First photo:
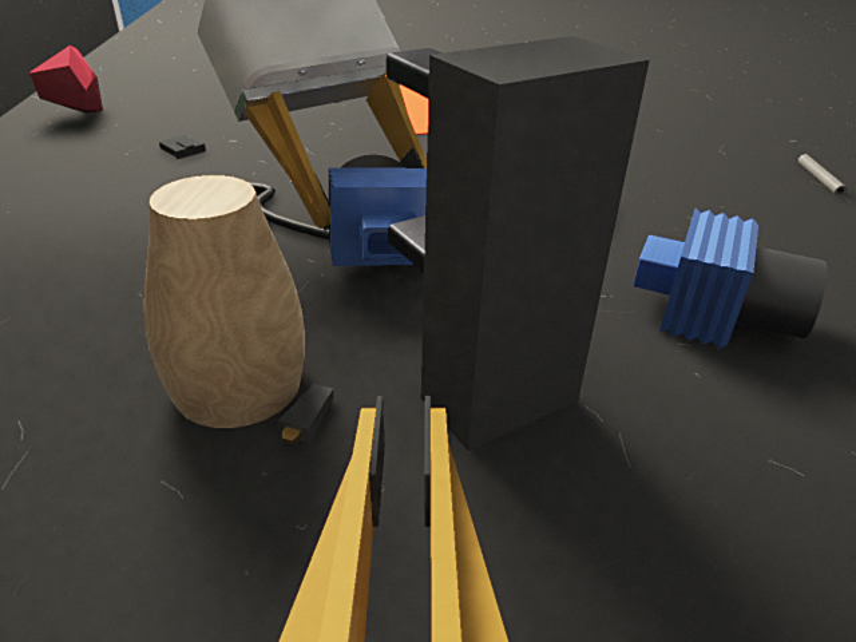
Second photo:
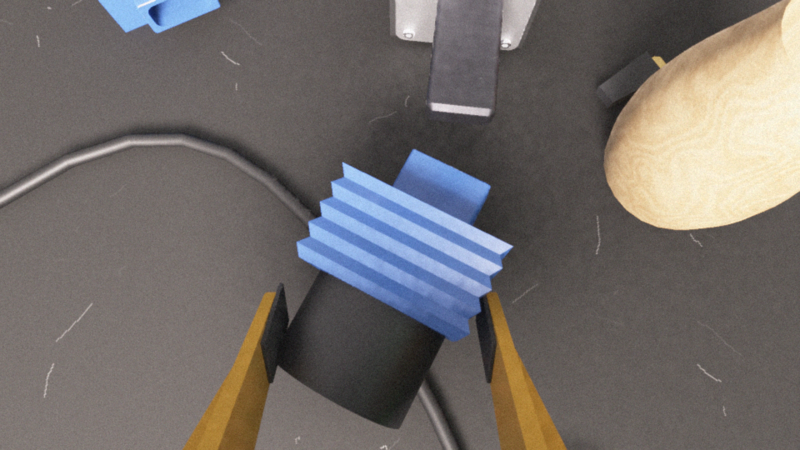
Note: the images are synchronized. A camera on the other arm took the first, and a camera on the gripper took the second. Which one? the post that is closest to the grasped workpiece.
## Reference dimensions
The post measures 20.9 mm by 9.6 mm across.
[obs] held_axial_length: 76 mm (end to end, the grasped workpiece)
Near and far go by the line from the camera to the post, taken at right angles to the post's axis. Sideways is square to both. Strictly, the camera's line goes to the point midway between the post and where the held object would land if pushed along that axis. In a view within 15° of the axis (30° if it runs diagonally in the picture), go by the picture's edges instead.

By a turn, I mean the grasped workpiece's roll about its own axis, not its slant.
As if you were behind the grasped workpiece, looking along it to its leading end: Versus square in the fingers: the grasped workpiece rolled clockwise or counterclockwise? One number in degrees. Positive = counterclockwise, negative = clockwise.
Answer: 4

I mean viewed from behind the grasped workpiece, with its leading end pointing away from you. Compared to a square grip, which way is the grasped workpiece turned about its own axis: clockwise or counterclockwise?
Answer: Counterclockwise

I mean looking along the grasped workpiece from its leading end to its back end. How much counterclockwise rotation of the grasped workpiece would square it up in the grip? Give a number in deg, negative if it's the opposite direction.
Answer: 4
